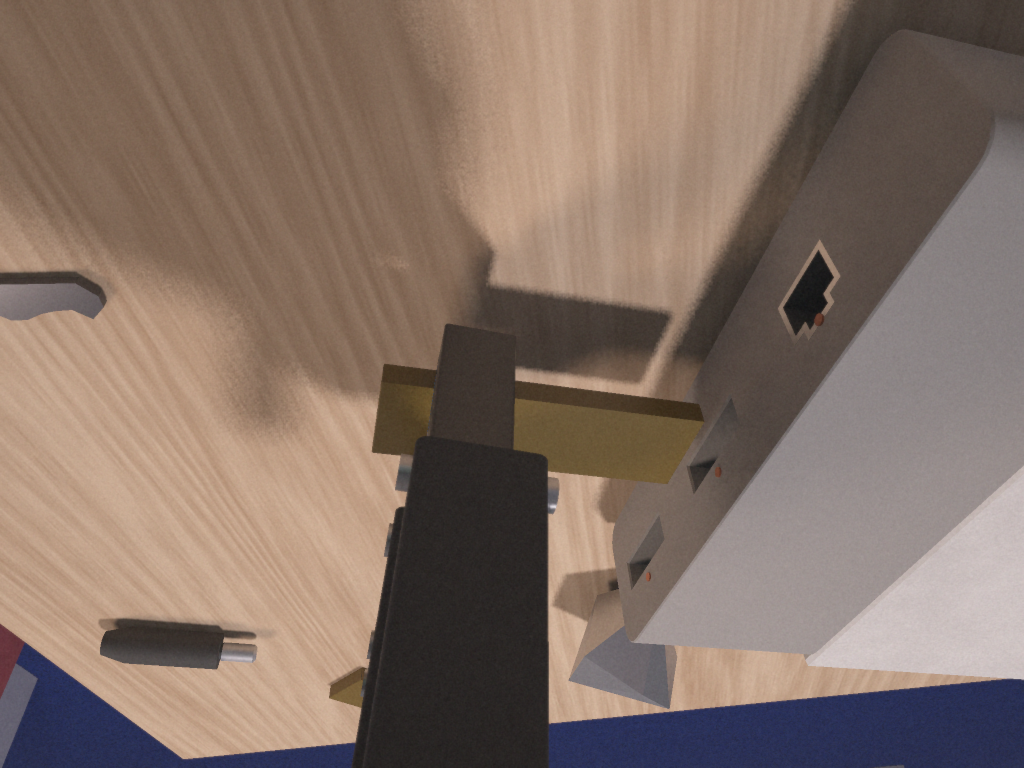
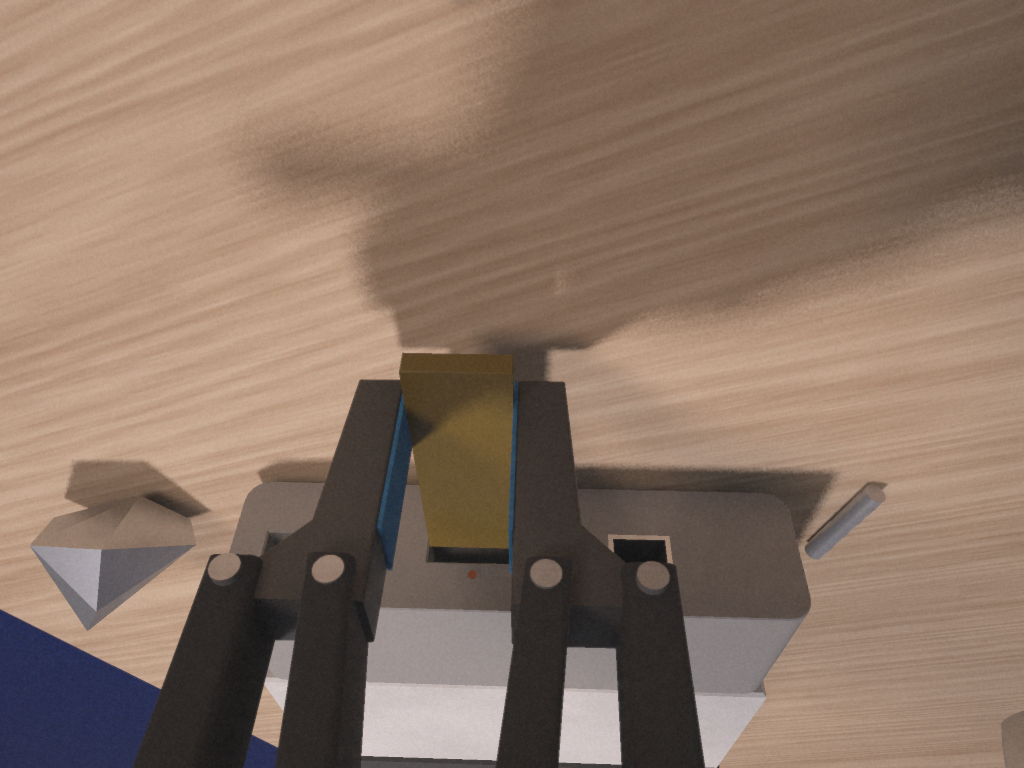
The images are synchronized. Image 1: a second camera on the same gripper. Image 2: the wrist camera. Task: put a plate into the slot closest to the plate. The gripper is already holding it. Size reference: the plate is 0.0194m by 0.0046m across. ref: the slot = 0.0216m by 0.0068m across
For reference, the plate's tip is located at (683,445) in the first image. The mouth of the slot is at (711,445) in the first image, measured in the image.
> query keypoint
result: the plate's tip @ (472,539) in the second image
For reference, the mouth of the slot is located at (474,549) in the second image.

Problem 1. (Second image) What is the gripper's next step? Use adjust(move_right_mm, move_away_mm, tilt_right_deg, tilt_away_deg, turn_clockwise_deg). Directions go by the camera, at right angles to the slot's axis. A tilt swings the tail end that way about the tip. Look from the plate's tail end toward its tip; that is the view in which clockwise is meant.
adjust(0.2, 0.7, 0, 0, 0)
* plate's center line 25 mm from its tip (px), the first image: (561,431)
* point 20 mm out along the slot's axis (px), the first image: (615,434)
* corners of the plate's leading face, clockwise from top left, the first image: (700,404), (705,421), (667,484), (663,466)
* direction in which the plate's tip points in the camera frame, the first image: [0.98, 0.12, 0.18]
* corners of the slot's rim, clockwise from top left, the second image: (430,535), (519,537), (519,563), (427,561)
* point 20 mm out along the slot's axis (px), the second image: (470,503)
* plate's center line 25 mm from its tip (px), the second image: (466,477)
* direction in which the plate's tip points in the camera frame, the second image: [0.01, 0.66, 0.75]
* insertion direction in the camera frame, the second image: [0.01, 0.66, 0.75]
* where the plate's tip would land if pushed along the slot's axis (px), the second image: (473,552)
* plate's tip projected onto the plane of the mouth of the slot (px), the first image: (711,448)
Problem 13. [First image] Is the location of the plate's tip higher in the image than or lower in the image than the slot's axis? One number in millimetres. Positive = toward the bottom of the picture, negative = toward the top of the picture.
0.6
